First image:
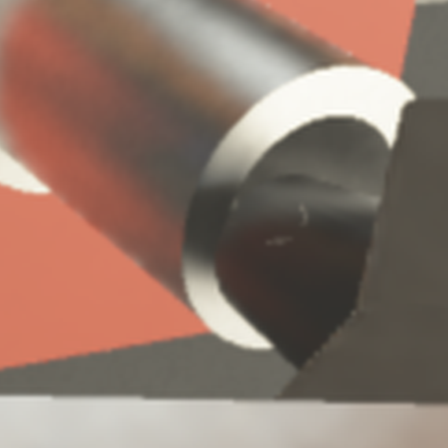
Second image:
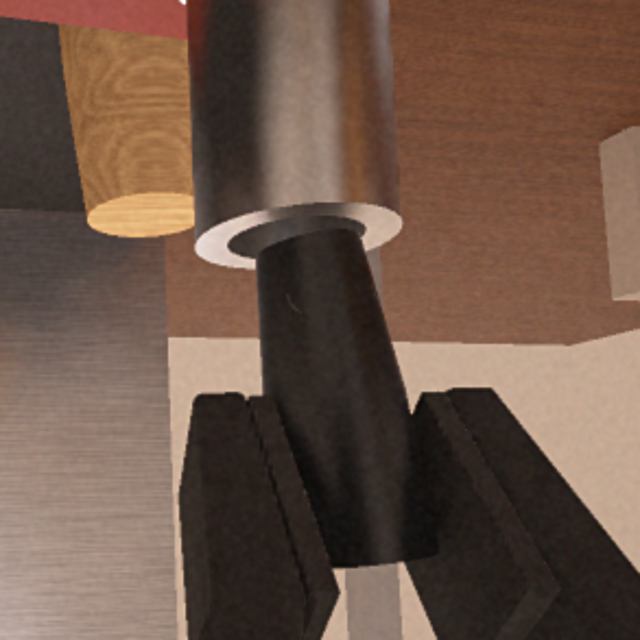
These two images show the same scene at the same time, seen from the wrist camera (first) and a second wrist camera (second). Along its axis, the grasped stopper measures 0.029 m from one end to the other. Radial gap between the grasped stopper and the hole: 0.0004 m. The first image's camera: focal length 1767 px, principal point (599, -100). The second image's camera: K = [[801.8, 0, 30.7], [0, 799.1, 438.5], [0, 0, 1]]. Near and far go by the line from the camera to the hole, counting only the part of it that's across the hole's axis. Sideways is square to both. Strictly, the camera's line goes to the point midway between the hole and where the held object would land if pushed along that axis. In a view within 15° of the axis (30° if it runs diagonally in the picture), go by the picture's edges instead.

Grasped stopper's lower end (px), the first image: (281, 247)
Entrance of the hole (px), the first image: (315, 209)
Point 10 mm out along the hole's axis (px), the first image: (411, 277)
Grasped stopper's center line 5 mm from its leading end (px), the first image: (327, 274)
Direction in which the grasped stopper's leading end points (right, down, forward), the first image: [-0.67, -0.18, 0.72]
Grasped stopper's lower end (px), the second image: (306, 247)
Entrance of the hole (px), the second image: (294, 239)
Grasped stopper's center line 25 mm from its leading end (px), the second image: (352, 519)
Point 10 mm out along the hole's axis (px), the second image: (299, 341)
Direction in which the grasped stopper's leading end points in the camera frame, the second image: [-0.13, -0.99, 0.09]
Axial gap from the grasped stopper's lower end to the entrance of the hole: 2 mm
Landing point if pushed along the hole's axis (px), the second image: (305, 225)
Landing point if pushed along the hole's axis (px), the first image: (262, 233)

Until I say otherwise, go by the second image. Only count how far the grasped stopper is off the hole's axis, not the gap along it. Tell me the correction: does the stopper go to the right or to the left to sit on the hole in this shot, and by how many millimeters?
To the left, 1 millimeter

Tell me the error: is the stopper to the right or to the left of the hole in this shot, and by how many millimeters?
To the right, 1 millimeter

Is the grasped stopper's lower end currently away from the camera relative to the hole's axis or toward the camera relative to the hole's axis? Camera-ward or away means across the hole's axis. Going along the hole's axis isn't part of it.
Toward

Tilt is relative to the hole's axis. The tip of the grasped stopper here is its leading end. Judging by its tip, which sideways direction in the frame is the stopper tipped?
Left

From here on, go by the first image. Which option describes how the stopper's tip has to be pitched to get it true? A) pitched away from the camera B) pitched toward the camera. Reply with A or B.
B

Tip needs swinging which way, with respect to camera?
Toward the camera.
